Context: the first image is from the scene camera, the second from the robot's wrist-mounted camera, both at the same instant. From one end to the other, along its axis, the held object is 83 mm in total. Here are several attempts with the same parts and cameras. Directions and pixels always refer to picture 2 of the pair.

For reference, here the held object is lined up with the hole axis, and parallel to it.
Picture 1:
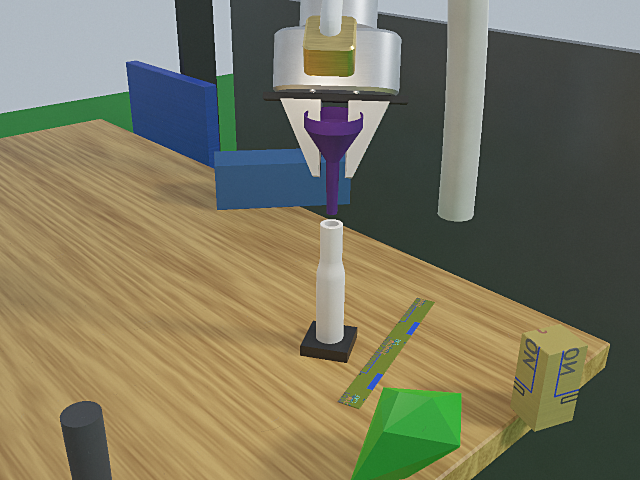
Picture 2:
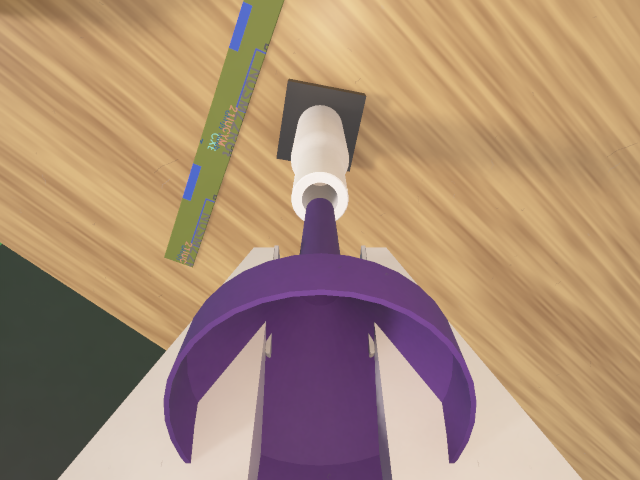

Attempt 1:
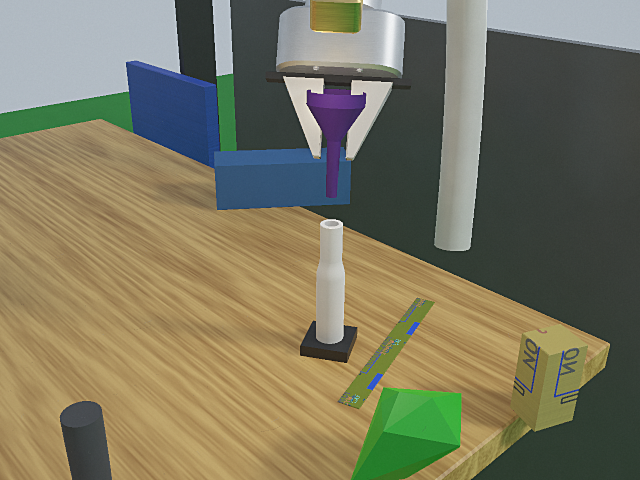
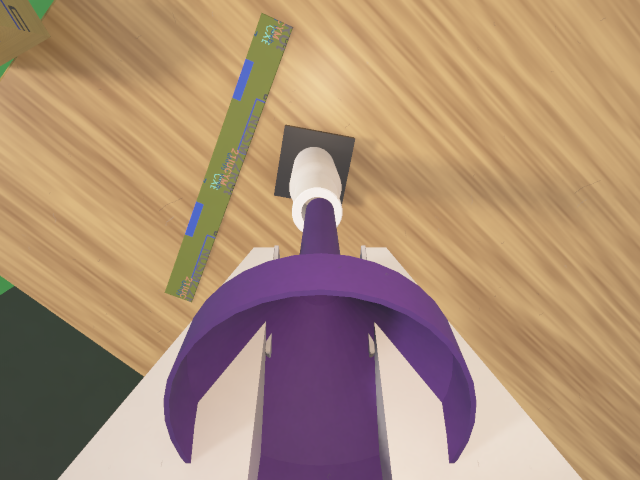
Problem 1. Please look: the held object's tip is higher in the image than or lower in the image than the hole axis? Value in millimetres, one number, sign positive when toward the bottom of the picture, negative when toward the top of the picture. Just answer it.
-7.4
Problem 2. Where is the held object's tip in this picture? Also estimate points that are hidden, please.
(319, 211)

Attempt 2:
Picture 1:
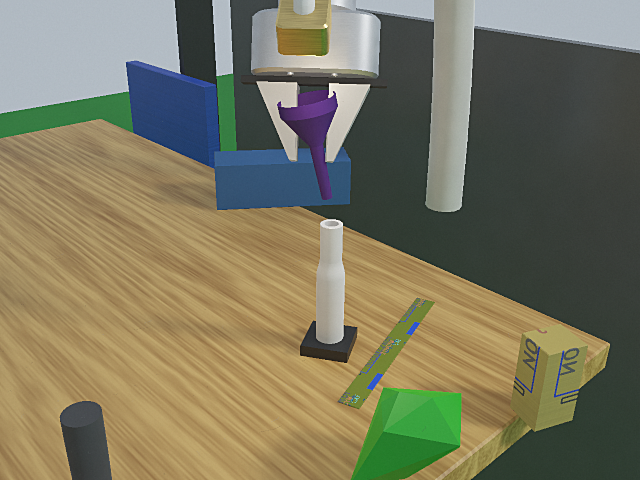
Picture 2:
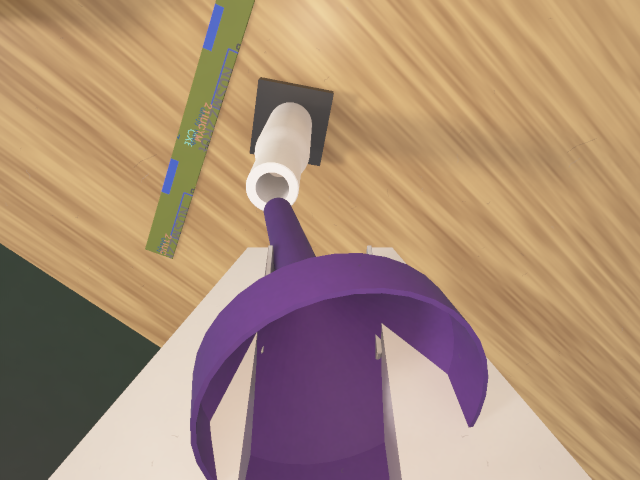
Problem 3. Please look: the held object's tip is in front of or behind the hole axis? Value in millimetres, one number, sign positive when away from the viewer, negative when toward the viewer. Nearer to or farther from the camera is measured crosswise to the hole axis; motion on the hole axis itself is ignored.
-1.9
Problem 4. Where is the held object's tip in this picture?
(277, 210)

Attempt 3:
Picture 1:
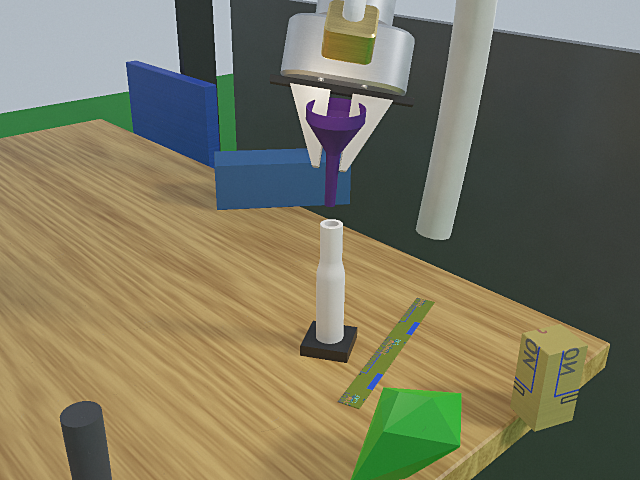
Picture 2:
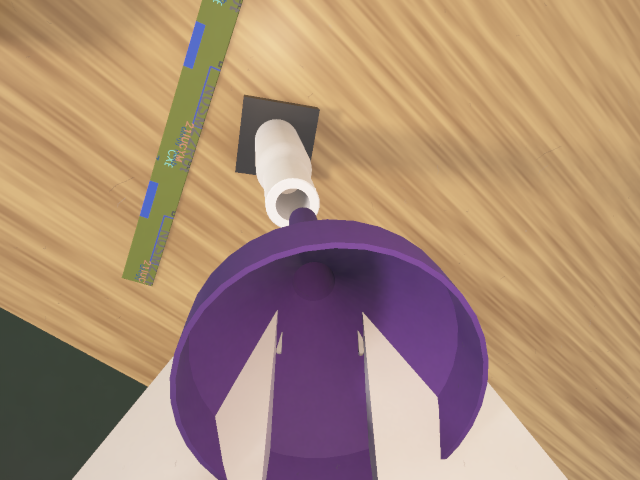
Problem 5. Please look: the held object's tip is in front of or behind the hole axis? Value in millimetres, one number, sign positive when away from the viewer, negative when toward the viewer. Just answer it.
-0.2
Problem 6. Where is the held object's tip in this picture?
(303, 220)
